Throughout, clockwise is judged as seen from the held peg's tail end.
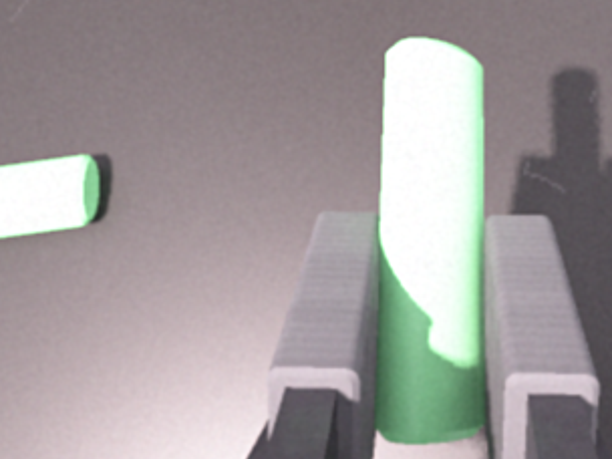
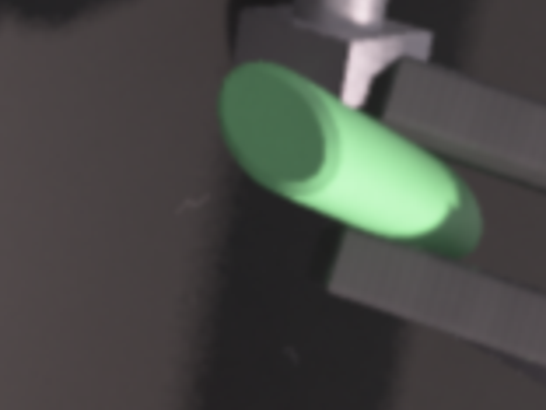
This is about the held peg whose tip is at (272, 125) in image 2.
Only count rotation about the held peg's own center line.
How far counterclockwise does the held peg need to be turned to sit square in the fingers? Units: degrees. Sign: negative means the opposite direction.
-27

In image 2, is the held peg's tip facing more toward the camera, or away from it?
Toward
